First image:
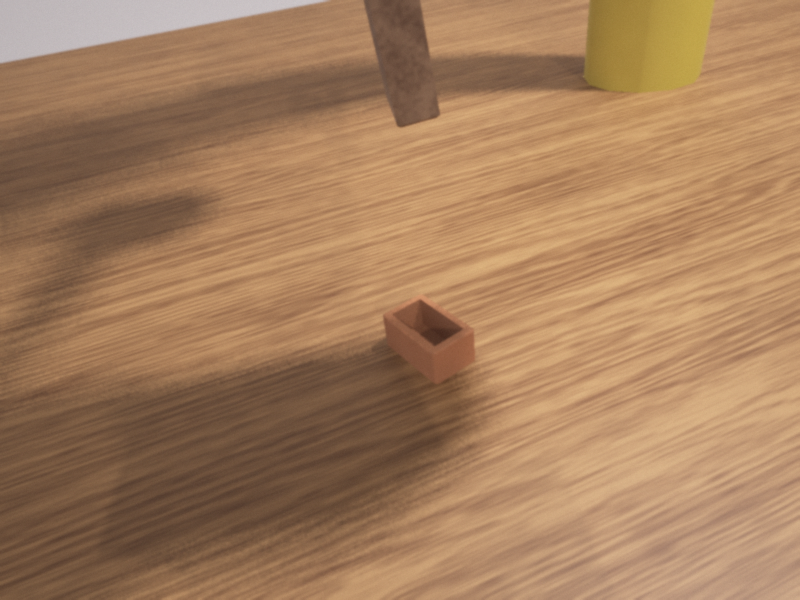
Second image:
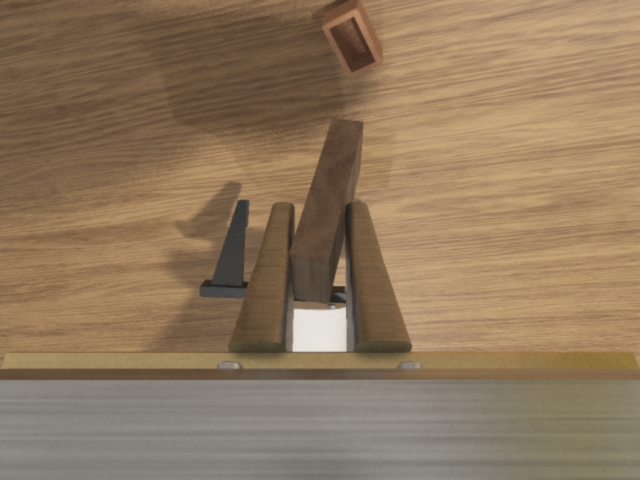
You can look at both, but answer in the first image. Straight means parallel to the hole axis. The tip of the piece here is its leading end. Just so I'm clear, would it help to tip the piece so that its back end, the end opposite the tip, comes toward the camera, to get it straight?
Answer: No
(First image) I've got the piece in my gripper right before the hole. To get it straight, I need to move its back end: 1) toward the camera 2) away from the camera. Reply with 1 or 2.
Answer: 2
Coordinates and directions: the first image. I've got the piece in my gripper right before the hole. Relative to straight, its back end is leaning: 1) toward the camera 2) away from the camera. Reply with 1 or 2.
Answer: 1
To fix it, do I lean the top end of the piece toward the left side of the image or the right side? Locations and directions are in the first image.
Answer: Right side
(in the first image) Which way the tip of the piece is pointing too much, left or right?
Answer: It points too much to the right.
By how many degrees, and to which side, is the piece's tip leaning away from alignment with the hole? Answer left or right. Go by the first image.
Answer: 6 degrees, right
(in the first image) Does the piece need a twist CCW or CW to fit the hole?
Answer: It needs a 29° twist CCW.
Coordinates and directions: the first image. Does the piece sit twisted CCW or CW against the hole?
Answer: It sits twisted 29° CW.
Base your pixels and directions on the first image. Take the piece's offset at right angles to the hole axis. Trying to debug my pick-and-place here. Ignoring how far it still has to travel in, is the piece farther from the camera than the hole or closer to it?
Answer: Closer
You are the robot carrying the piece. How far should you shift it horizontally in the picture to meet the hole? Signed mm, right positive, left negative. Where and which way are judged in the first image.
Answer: -2.0 mm
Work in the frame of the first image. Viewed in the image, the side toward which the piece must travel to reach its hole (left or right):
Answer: Left
